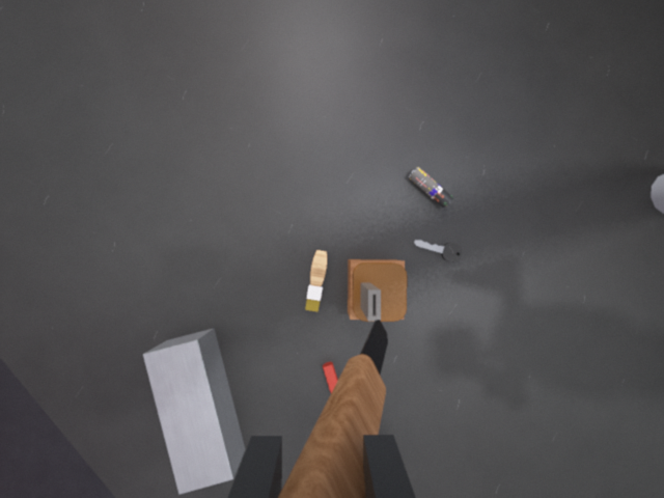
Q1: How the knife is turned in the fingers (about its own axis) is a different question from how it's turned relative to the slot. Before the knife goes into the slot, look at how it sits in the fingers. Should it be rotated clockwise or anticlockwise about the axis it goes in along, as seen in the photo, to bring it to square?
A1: It should be rotated clockwise.
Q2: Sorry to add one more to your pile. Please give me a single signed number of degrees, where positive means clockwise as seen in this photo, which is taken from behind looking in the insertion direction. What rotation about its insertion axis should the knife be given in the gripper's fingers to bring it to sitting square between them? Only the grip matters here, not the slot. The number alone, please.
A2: 30
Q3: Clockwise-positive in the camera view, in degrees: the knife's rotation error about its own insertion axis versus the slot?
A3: -29°
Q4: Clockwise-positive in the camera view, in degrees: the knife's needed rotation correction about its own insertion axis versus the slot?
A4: 29°
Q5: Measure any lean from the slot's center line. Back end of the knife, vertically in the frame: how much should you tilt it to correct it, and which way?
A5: 5°, up
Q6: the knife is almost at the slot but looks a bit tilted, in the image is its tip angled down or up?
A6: its tip is angled up.
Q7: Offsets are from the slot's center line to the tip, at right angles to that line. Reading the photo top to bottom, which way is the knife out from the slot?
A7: Toward the bottom
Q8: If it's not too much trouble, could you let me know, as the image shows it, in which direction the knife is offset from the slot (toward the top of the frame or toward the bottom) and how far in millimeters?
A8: Toward the bottom of the frame, 7.4 mm
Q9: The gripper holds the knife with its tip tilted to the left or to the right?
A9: The tip is tilted to the right.
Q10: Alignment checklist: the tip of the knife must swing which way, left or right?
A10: left
